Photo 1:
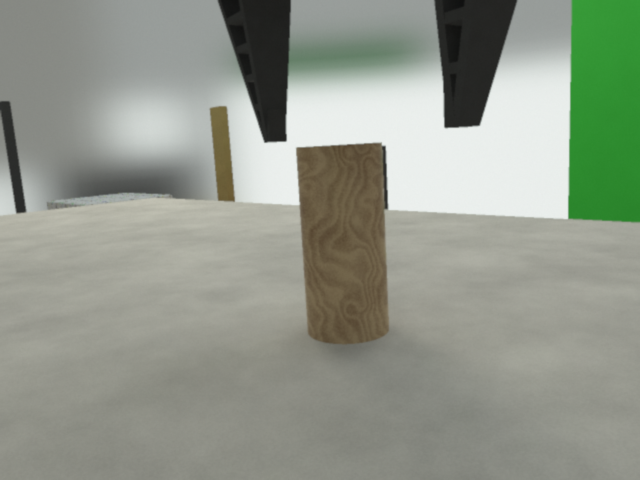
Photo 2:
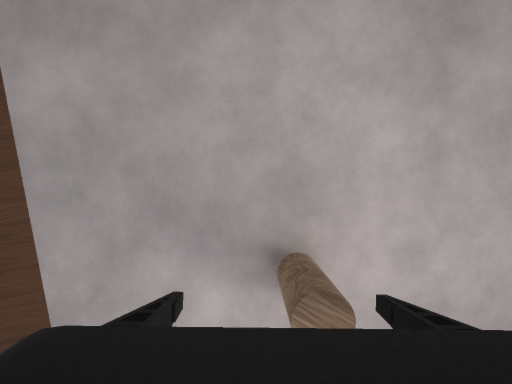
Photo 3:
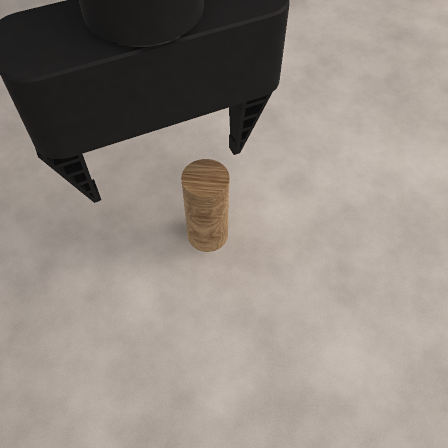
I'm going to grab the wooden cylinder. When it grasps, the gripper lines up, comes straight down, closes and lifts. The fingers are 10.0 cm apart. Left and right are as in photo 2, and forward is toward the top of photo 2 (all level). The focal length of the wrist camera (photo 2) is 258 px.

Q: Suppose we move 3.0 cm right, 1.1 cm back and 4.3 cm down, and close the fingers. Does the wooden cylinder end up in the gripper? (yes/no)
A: yes

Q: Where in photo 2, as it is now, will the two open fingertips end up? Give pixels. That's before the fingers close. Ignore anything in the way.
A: (244, 287) and (389, 289)

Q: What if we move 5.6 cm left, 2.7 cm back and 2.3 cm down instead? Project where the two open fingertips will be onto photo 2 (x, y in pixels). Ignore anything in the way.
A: (100, 327) and (265, 328)

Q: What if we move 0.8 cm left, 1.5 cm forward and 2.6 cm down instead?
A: (180, 257) and (342, 260)

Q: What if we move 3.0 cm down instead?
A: (196, 278) and (352, 280)
